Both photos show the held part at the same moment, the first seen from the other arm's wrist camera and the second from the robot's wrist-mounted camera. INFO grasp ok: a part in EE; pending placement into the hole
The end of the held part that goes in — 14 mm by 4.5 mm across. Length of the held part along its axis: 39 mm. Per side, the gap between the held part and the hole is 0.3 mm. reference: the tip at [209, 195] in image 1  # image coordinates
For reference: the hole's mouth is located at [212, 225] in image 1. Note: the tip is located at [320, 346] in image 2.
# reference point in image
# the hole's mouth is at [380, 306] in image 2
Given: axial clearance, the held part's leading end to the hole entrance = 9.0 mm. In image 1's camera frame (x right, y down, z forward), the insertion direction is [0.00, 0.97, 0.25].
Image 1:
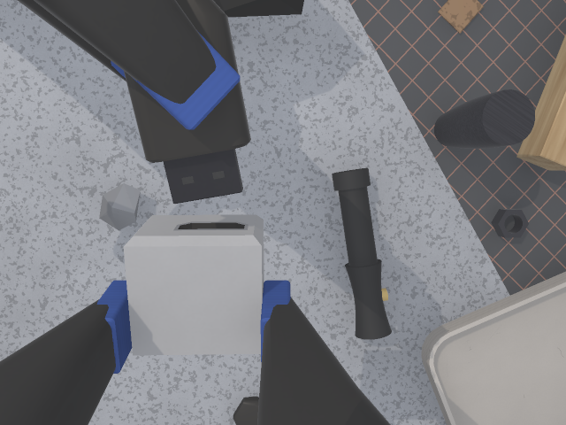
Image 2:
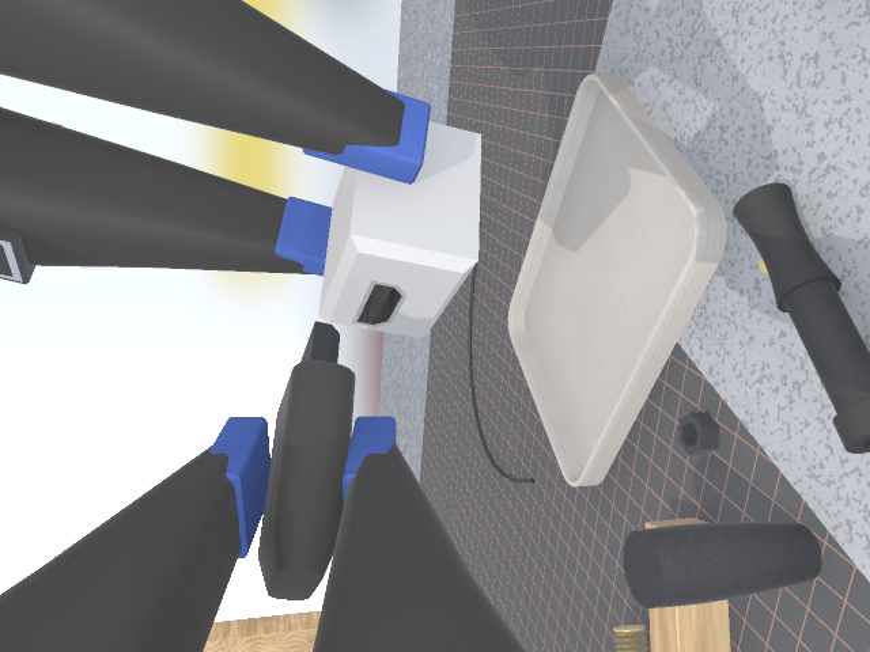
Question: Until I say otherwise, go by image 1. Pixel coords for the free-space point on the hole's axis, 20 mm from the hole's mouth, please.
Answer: [208, 136]
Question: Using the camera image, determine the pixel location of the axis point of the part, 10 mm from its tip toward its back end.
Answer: [198, 147]
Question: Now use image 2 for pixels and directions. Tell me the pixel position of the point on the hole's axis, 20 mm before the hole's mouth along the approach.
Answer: [370, 416]
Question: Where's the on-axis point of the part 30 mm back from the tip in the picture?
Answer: [301, 522]
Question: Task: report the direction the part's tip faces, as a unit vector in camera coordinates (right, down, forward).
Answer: [0.00, -0.81, 0.59]
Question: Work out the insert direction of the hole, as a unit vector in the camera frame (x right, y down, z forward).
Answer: [0.05, -0.89, 0.45]
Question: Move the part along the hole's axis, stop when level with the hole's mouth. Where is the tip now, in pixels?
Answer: [326, 298]
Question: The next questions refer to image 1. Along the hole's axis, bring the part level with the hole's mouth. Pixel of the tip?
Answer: [211, 238]
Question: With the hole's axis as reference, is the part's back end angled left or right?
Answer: left
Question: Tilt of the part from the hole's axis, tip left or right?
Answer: right
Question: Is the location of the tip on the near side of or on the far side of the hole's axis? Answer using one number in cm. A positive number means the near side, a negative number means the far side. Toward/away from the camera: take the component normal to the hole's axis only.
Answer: 0.9
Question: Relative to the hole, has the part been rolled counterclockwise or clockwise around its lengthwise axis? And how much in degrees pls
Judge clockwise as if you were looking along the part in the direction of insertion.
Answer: clockwise, 1°
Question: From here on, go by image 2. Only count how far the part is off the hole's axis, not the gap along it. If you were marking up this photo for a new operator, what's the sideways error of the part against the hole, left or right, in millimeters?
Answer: Left, 9 mm
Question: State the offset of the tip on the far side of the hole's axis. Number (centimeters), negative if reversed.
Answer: -0.1
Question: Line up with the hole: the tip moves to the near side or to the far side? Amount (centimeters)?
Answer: far side, 0.1 cm
